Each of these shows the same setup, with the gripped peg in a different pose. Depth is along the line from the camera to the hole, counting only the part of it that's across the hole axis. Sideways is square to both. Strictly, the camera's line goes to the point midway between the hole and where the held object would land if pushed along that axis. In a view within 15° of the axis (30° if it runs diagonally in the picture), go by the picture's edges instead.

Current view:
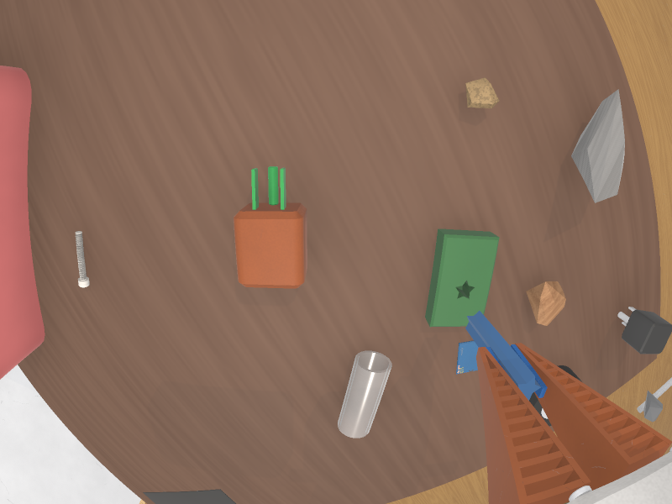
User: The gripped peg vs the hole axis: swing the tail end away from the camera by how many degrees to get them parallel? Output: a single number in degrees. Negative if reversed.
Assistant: 3
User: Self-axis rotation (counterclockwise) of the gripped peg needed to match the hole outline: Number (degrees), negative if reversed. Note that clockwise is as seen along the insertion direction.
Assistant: 12
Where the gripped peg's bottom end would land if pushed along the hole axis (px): [457, 298]
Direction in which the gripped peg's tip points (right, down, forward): [0.02, -0.22, 0.98]
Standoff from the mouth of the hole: 25.3 mm

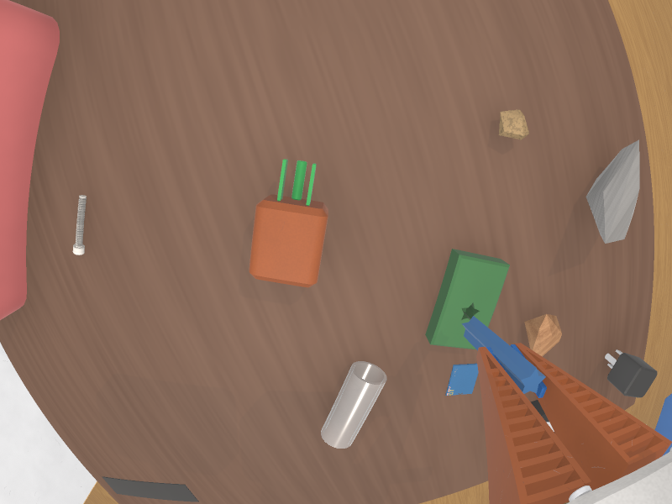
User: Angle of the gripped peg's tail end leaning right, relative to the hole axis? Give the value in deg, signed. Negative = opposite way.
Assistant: 5
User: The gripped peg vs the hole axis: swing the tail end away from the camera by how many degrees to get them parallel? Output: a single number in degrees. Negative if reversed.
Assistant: 5
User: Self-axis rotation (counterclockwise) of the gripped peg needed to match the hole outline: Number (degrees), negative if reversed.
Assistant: -8
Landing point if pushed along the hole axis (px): [456, 307]
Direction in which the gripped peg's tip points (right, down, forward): [-0.03, -0.12, 0.99]
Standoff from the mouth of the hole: 22.3 mm

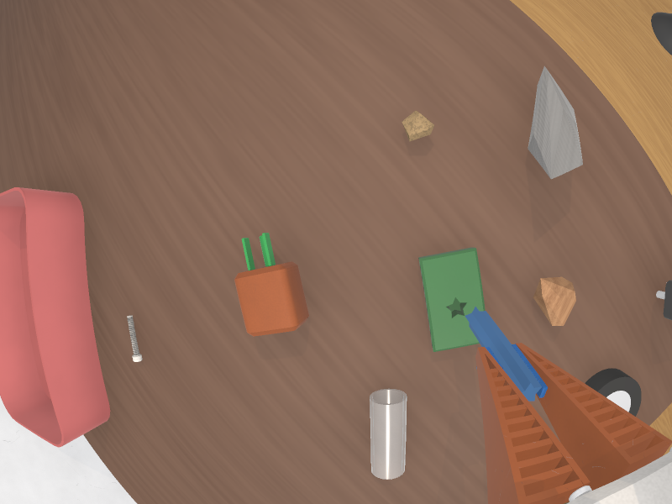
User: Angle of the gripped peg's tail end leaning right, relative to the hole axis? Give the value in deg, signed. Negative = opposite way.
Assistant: 11
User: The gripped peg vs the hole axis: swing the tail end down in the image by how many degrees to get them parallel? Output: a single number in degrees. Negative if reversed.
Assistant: -17
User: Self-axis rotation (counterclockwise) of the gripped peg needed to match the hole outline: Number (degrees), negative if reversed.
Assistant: 2
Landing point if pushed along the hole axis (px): [466, 306]
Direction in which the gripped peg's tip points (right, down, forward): [0.00, -0.30, 0.95]
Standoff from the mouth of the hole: 23.9 mm

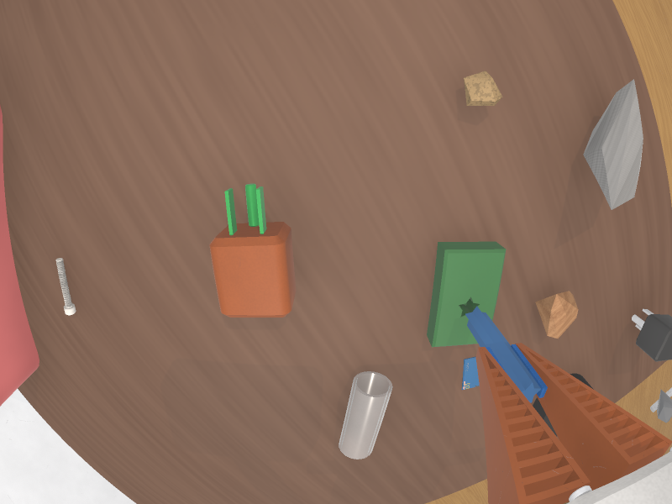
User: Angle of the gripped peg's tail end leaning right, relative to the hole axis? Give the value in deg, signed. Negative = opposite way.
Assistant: 0
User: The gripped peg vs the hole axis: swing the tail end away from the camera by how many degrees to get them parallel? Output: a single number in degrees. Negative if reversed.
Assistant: 0
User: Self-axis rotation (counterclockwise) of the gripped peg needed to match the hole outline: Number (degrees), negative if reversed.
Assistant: 0
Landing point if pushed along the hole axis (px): [469, 308]
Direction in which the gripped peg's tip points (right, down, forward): [0.00, -0.30, 0.95]
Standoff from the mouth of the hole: 8.2 mm

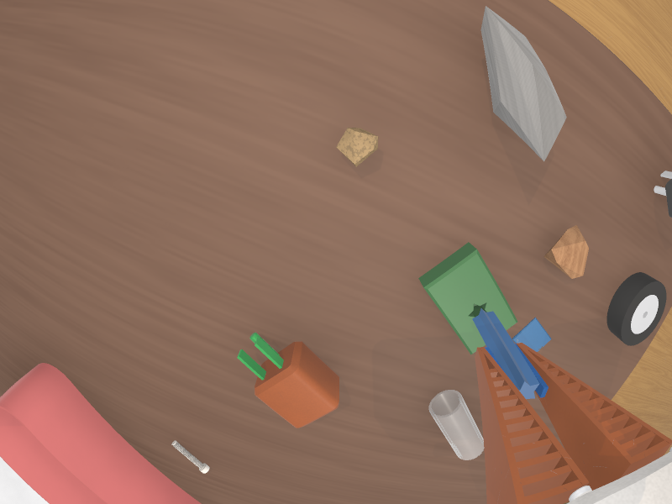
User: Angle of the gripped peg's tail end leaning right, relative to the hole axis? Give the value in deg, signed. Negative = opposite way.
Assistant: -3
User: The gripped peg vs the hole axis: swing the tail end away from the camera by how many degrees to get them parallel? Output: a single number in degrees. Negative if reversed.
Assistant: 4
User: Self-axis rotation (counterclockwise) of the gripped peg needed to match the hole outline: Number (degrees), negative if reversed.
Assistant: 16
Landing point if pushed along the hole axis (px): [474, 306]
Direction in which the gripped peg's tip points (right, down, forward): [0.10, -0.26, 0.96]
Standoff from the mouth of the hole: 12.2 mm

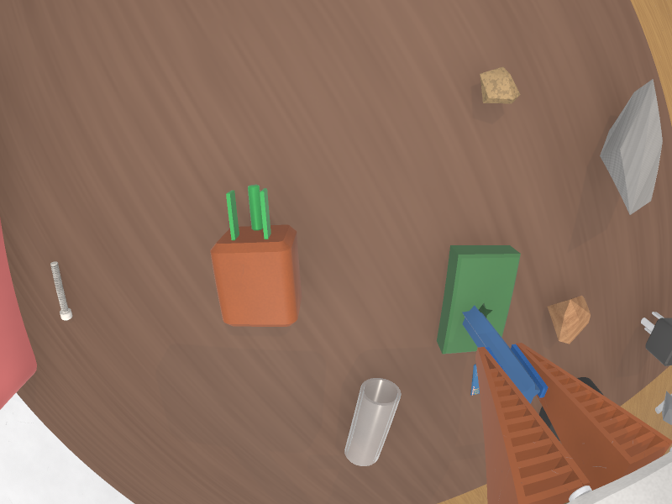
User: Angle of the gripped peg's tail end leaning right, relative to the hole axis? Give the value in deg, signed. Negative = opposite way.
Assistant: 2
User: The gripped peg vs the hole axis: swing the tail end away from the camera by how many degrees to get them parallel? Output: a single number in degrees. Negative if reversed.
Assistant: -2
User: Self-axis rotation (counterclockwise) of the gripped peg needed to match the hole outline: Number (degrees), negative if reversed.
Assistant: 7
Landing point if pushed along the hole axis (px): [470, 315]
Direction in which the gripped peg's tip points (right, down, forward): [-0.05, -0.32, 0.95]
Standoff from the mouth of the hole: 0.4 mm

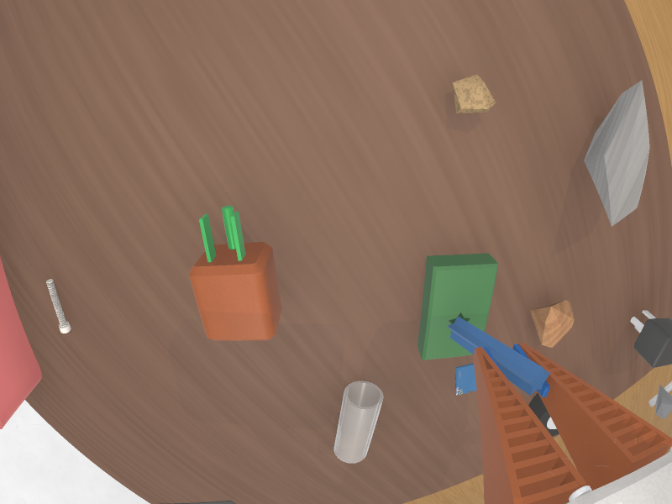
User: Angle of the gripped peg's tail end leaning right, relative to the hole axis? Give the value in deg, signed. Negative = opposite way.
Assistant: 18
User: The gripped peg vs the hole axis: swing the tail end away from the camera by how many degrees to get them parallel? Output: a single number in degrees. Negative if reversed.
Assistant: 4
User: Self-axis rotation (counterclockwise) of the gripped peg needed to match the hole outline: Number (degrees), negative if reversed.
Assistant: 2
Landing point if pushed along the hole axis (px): [454, 322]
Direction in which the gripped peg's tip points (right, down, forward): [-0.23, -0.13, 0.96]
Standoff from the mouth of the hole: 3.8 mm
